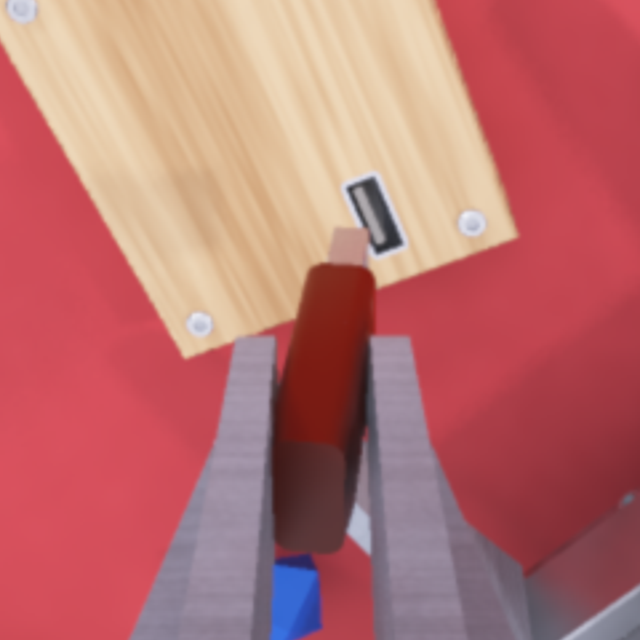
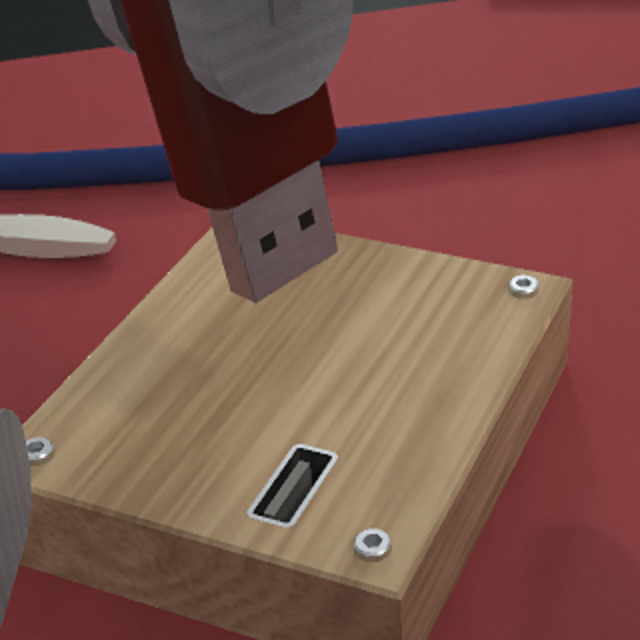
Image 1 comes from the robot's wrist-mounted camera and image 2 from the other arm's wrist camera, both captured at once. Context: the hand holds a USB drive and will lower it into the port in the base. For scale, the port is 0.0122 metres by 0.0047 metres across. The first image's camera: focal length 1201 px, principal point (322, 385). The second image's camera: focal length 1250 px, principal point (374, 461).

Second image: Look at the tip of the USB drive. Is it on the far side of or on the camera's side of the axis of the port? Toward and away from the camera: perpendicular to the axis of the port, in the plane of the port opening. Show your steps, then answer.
The second image: tip at (285, 272), port at (293, 484)
The first image: tip at (351, 267), port at (375, 216)
Let g be the gap along the axis, d the offset away from the second image's camera, and s the offset to the right in the second image
s ≈ 1.8 mm
In the second image it looks 22.6 mm out along the axis: 0.73 g + 0.68 d - 0.01 s = 22.6
In the first image it looks 6.2 mm out along the axis: 0.45 g - 0.6 d - 0.66 s = 6.2
Solving: g = 25.0 mm, d = 6.4 mm
=> far side
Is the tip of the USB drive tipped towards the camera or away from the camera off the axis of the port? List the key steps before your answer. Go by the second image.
If it were straight, the USB drive would be seen about 57° from end-on
It's seen about 60° from end-on
Its tail end leans 60 - 57 = 3° away from the camera, so its tip points towards the camera
=> towards
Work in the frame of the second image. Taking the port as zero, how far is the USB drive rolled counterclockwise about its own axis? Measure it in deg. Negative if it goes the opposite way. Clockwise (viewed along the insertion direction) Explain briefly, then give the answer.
Across its tip, its midline runs from (242, 298) to (326, 246)
Matched to the port, that would run from (260, 303) to (309, 243)
So it's rolled about 23° clockwise
=> -23
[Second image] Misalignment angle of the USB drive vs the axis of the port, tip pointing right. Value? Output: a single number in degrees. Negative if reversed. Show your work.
Tip at (285, 272)
10 mm back along its center line: (264, 188)
If it were straight, that would be at (276, 189)
The difference has a component of 11.7 px left
At about 9.83 px/mm, that's 11.7 / 9.83 = 1.2 mm
Its tail end leans asin(1.2 / 10) = 7° that way, so its tip points right
=> 7
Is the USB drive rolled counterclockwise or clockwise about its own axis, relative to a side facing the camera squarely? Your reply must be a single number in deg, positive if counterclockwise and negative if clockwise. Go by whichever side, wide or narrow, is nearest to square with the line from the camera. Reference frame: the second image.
33
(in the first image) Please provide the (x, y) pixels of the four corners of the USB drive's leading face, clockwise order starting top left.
(333, 225), (370, 227), (368, 308), (333, 306)
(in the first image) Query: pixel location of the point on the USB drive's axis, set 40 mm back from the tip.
(311, 480)
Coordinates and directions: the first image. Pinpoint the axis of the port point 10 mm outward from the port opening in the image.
(377, 248)
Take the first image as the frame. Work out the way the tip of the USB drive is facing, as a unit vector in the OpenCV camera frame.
[0.12, -0.61, 0.78]
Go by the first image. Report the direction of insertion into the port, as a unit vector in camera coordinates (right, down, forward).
[0.00, -0.57, 0.82]
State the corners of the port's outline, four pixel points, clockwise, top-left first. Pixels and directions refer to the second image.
(298, 447), (333, 456), (288, 524), (251, 513)
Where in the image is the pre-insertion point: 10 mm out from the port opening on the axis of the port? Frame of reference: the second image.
(285, 418)
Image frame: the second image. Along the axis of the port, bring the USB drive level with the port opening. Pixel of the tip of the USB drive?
(304, 447)
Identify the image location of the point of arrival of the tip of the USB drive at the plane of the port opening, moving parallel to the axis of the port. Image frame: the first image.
(348, 183)
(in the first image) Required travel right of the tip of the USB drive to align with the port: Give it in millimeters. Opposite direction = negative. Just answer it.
3.6
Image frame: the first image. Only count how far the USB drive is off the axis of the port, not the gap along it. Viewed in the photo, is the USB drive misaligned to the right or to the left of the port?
Left
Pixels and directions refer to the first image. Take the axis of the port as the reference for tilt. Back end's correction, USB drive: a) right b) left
a
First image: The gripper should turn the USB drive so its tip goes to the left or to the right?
So the tip goes to the left.
